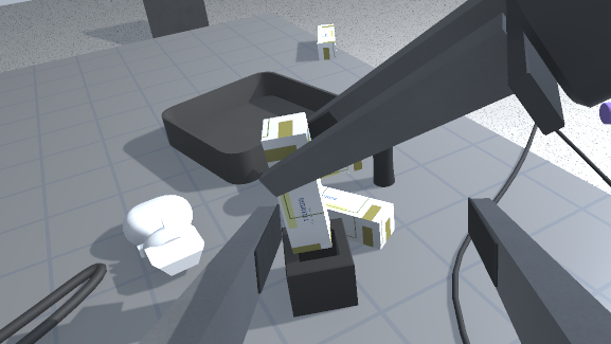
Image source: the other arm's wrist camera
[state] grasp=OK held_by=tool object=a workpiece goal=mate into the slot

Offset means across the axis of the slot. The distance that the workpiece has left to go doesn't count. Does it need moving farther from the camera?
No.

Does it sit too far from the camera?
Yes.

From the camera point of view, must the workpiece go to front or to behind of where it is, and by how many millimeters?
To front, 2.3 mm

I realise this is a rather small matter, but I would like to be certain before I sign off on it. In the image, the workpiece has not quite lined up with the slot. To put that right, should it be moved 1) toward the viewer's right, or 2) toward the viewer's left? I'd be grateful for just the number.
1

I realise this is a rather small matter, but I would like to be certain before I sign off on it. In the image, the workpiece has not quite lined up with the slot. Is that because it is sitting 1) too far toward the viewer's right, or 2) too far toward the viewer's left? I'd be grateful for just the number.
2

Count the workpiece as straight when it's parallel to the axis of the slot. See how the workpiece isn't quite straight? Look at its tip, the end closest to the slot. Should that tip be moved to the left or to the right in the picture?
Left

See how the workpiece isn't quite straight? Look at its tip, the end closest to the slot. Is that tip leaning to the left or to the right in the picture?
Right

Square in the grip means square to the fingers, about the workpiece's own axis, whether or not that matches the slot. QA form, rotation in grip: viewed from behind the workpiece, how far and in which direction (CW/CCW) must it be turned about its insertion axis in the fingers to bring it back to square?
19.0° CW

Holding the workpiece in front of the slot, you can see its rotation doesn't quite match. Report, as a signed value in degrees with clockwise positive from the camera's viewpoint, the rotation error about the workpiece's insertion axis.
+4.9 degrees

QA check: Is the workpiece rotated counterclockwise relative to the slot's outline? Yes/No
No

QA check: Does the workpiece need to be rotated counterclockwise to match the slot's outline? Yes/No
Yes
